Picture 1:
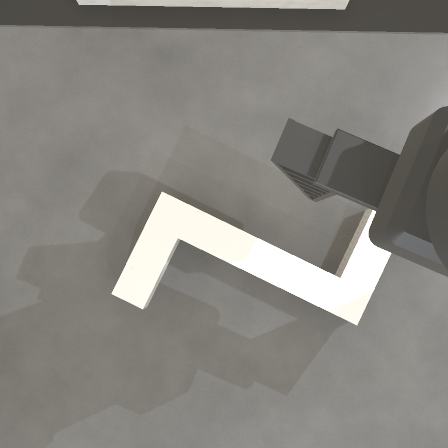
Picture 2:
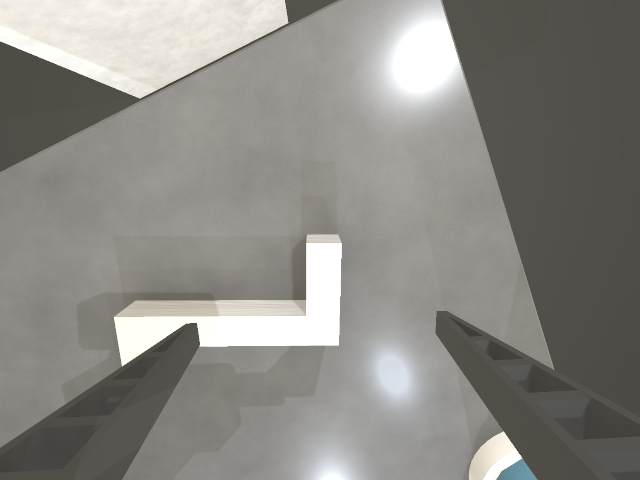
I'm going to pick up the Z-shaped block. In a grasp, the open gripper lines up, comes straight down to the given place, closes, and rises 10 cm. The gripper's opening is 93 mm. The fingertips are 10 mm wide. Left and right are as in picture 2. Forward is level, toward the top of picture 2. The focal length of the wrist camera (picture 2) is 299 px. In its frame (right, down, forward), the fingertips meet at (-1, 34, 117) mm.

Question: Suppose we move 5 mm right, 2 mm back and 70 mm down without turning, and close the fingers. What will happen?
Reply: The fingers miss it, and close on air.
